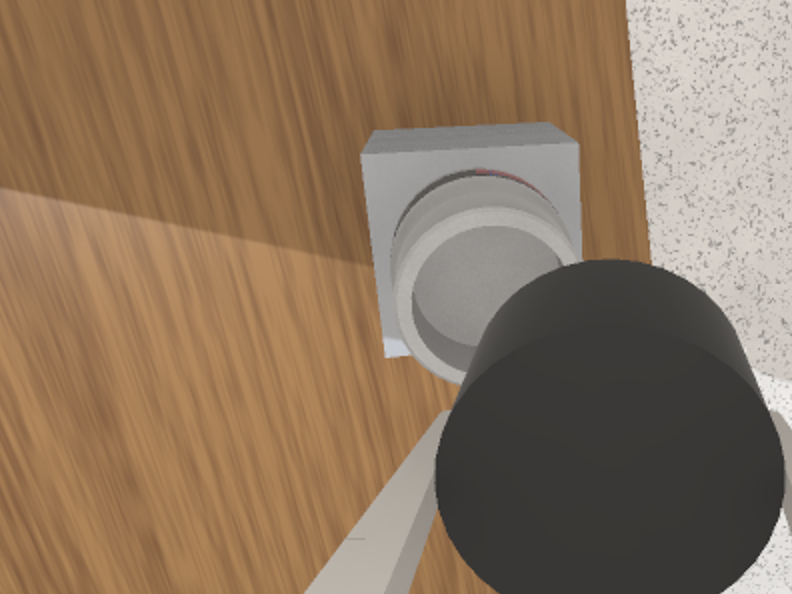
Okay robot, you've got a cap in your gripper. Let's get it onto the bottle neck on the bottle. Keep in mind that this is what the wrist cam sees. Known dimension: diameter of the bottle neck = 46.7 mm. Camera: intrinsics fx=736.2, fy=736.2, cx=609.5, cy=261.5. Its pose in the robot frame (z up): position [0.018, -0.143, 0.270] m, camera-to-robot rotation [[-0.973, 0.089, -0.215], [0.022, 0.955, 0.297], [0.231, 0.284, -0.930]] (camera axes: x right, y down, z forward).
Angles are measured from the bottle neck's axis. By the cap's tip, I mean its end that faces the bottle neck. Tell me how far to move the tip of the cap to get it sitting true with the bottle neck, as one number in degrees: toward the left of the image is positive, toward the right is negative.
13°
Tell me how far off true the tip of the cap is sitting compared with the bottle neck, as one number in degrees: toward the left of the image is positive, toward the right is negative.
-13°
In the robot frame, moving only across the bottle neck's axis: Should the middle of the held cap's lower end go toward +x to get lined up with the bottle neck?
yes
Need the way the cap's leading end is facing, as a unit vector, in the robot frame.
[-0.23, -0.01, -0.97]
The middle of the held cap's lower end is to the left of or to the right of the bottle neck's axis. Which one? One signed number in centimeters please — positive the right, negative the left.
1.6
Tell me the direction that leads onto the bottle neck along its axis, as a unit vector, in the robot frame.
[0.00, 0.00, -1.00]
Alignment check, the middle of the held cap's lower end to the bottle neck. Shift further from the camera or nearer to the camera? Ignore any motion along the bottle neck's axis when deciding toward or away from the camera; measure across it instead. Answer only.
nearer
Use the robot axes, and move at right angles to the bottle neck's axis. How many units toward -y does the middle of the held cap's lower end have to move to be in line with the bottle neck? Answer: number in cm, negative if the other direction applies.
0.3
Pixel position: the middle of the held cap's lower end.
[610, 390]
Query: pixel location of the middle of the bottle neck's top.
[493, 302]
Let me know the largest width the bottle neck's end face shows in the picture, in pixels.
188 px
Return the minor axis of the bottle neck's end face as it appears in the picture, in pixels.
174 px
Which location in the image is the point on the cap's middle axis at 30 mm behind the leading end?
[610, 484]
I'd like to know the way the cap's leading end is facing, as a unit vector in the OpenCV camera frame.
[0.00, -0.31, 0.95]
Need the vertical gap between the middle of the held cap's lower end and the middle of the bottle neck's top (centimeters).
4.6 cm
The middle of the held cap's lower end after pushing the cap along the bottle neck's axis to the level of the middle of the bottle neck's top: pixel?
[567, 307]
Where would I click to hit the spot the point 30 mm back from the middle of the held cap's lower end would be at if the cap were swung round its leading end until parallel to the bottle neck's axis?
[655, 478]
